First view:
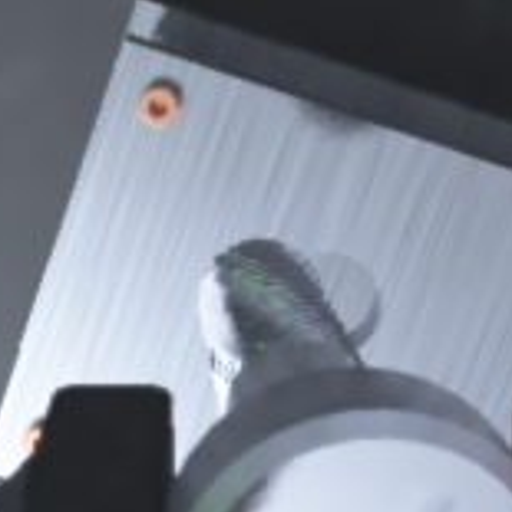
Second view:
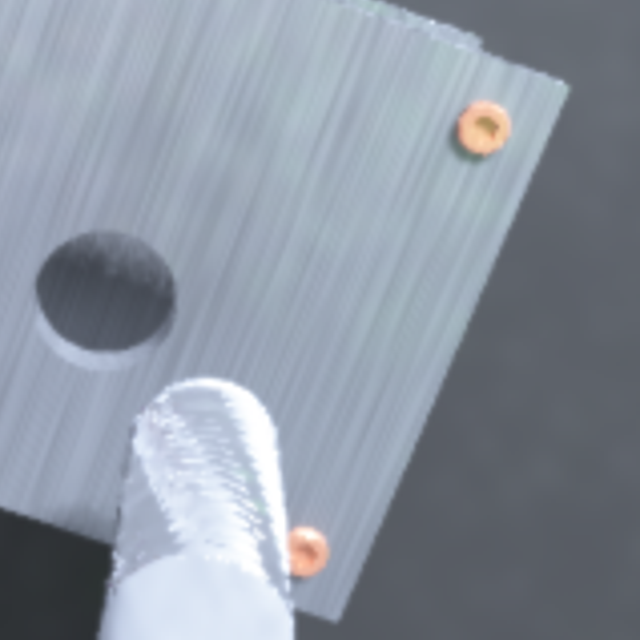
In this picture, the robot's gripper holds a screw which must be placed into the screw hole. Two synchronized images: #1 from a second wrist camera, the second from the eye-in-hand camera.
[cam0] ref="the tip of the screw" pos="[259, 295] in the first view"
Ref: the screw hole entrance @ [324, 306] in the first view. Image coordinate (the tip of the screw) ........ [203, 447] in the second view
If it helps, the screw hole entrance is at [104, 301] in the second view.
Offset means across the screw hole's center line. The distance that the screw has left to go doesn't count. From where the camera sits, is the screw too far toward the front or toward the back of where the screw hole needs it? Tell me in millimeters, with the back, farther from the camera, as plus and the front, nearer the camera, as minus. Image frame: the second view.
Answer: +8 mm

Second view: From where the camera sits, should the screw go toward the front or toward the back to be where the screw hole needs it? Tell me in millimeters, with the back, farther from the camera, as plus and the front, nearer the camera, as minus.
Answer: -8 mm

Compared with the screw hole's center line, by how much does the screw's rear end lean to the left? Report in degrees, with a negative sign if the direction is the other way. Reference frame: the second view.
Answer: +3

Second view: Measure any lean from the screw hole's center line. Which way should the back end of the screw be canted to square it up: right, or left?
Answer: It should be canted right.

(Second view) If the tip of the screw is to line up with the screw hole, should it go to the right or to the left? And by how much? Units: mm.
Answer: 8 mm left

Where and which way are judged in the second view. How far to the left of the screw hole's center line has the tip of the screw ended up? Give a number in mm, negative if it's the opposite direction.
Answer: -8

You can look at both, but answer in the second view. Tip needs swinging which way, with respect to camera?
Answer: Away from the camera.

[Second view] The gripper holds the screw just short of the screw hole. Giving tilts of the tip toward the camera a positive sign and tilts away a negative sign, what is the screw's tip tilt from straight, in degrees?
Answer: +2°
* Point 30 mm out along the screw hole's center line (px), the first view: [355, 414]
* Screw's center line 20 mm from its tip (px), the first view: [282, 361]
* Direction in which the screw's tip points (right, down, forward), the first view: [-0.08, -0.16, 0.98]
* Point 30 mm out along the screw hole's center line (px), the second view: [97, 404]
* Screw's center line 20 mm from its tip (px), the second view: [199, 554]
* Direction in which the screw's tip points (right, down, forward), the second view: [0.10, -0.31, 0.94]
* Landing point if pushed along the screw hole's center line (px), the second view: [196, 383]
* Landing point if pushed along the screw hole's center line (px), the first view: [251, 243]

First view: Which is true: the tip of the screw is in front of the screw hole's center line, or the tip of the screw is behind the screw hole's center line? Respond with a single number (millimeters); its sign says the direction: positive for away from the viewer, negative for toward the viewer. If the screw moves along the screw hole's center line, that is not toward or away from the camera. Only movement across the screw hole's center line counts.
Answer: -9

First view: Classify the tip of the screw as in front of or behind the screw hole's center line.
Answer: In front

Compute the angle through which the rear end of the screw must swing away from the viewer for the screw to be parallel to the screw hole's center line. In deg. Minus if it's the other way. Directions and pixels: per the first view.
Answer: +2

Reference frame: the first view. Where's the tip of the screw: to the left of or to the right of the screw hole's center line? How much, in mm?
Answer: 6 mm left

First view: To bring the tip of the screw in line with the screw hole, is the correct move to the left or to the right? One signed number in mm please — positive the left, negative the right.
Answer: -6

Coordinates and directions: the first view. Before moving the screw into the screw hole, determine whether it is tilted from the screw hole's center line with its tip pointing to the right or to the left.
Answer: Left

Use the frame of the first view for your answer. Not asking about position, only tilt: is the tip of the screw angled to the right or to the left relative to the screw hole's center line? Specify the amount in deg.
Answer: 3° left
